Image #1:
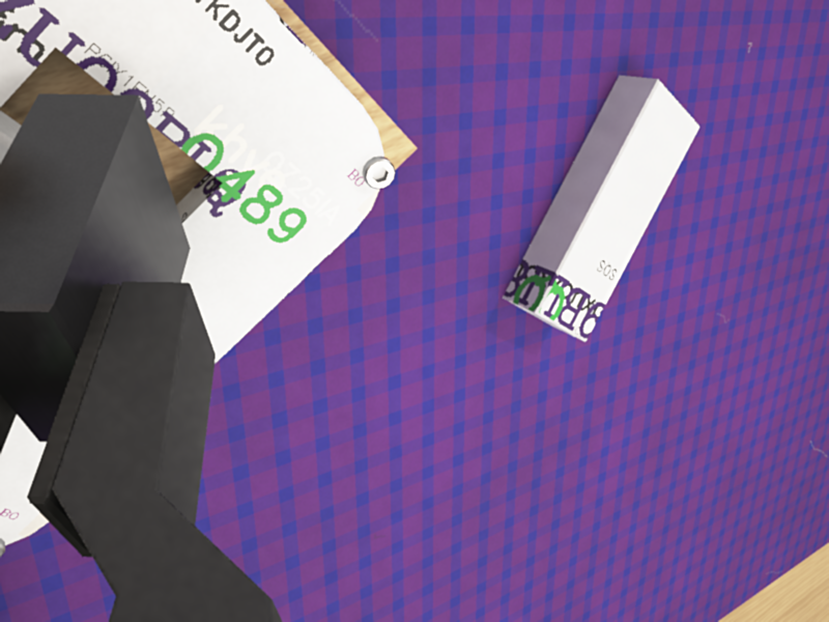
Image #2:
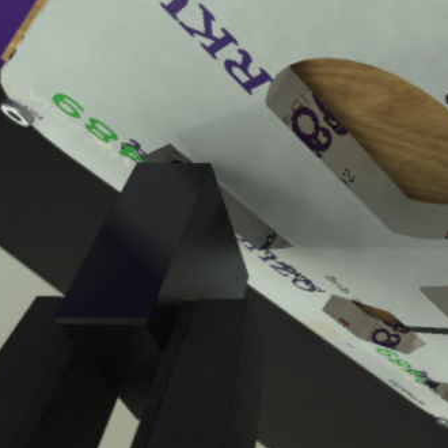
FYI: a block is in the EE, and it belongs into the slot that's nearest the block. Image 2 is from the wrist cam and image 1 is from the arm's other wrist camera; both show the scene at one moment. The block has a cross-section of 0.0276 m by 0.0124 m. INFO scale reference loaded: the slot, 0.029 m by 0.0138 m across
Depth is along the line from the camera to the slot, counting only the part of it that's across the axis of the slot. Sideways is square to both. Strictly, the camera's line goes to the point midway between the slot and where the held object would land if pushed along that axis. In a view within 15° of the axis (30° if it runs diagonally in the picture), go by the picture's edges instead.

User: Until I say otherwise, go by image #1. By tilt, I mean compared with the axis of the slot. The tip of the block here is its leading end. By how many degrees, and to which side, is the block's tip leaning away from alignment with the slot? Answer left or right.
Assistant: 19 degrees, right
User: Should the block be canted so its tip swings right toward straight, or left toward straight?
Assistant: Left
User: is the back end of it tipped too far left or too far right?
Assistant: left
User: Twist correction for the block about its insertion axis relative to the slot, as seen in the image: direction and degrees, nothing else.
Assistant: counterclockwise 36°
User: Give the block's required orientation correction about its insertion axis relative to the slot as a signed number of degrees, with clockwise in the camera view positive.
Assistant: -36°
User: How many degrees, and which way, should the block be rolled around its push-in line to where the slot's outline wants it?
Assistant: 36° counterclockwise.
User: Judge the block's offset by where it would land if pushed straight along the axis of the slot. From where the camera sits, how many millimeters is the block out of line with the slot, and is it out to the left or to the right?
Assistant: 1 mm, to the right
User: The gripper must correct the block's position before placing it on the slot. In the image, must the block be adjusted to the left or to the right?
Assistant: To the left
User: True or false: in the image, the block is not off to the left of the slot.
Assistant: True
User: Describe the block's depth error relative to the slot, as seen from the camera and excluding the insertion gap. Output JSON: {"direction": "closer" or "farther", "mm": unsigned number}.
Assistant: {"direction": "farther", "mm": 1}
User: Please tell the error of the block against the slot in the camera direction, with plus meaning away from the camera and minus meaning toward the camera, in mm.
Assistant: +1 mm
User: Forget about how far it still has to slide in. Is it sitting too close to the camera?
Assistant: No
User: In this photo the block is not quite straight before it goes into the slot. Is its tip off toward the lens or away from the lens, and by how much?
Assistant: Toward the lens, 19°
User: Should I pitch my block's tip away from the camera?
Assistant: Yes.
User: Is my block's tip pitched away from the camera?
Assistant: No.
